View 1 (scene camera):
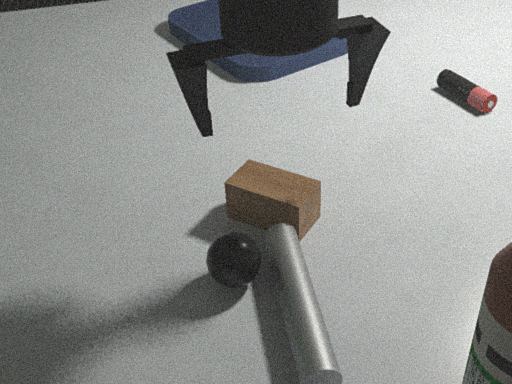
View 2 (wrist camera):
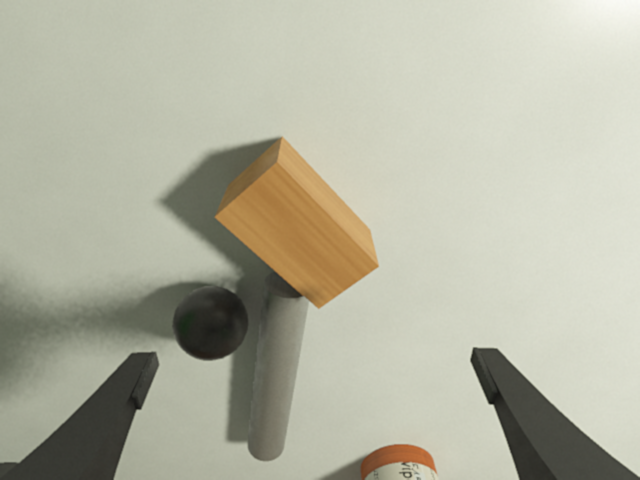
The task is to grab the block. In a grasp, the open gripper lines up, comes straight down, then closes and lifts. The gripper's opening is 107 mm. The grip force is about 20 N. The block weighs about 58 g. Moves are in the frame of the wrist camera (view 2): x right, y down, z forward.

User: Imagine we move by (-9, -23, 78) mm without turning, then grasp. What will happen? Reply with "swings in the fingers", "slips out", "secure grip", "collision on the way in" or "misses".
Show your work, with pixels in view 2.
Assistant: Open fingertips: (197, 272) and (402, 270)
Their height above the table: 19 mm
Way in: clear.
The fingers overlap it by 18 mm from their tips.
They meet a corner or a slope.
That's too steep for friction to hold.
Answer: slips out
